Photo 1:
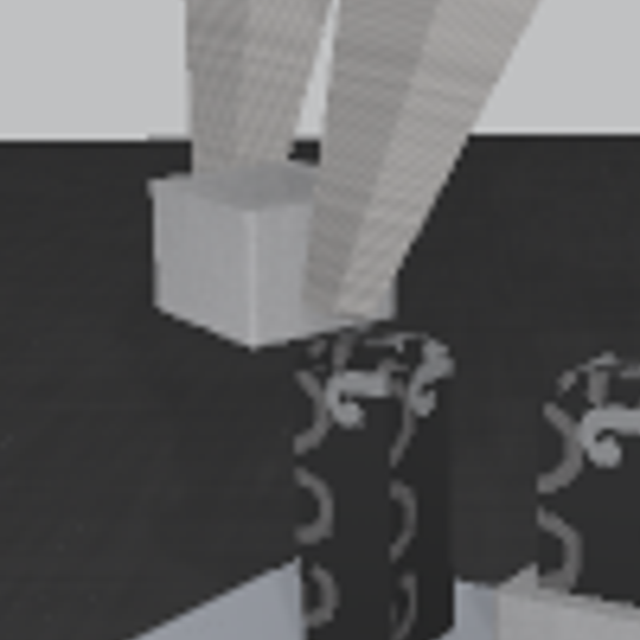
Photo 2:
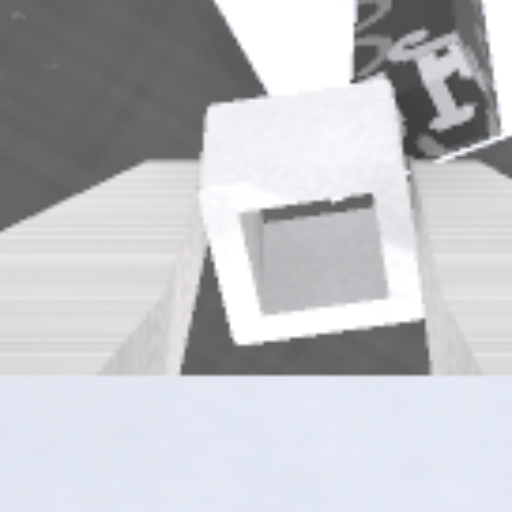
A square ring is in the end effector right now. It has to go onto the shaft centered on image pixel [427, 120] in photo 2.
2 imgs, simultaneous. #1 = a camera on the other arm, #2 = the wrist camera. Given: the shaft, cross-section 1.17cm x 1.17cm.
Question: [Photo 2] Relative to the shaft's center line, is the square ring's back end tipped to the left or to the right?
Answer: right

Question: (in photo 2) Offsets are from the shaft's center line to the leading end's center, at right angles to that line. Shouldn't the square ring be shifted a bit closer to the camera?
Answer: Yes

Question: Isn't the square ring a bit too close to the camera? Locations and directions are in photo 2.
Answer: No

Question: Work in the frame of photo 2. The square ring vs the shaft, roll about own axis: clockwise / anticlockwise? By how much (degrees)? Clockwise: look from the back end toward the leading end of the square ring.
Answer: 18° clockwise

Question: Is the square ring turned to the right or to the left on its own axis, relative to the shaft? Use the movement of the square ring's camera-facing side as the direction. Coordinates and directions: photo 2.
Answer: right

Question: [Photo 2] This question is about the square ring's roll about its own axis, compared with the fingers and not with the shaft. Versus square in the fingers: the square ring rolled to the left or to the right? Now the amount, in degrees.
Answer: 8° left

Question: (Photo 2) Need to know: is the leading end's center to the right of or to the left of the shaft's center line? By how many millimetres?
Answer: 11.4 mm left
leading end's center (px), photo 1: (275, 313)
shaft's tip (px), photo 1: (370, 337)
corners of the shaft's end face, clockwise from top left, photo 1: (317, 341), (361, 327), (423, 334), (381, 349)
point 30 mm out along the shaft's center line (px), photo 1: (361, 35)
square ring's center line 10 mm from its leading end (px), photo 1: (273, 220)
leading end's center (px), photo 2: (312, 167)
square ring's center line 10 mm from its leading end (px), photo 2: (314, 229)
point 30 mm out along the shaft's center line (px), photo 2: (437, 329)
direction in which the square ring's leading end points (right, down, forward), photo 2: [-0.04, -0.46, 0.89]
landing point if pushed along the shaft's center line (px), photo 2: (313, 159)
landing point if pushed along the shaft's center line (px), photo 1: (275, 325)

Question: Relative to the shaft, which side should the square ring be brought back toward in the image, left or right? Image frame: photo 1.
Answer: Right

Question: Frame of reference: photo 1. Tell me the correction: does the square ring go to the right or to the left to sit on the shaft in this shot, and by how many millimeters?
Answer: To the right, 9.8 millimeters

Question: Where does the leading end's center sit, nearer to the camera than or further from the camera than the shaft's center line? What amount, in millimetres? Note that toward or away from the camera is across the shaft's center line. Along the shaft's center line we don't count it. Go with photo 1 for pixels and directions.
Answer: 7.9 mm further

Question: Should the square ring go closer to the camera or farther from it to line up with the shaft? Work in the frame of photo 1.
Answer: Closer
